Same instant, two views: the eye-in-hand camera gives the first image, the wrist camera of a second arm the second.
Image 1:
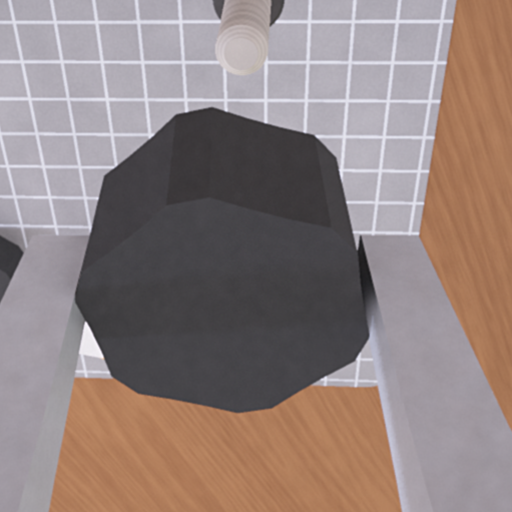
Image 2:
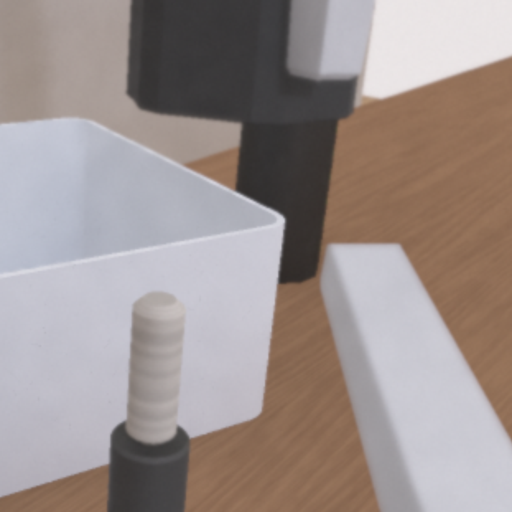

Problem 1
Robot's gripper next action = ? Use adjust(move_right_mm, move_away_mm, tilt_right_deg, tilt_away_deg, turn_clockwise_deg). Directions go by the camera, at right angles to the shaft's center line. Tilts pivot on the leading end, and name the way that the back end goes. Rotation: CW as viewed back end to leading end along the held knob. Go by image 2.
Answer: adjust(-8.6, -4.6, 0, -4, 0)
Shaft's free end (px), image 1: (241, 54)
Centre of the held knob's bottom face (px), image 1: (225, 218)
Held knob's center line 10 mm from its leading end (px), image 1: (225, 271)
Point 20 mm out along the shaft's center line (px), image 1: (232, 117)
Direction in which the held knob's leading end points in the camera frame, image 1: [0.00, -0.62, 0.78]
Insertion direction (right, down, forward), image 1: [0.07, -0.59, 0.80]
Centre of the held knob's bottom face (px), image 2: (235, 105)
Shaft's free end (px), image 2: (159, 298)
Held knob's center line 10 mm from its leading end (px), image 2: (242, 31)
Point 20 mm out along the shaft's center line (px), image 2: (168, 168)
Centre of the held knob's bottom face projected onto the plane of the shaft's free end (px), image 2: (218, 290)
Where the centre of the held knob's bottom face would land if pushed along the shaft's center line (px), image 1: (238, 113)
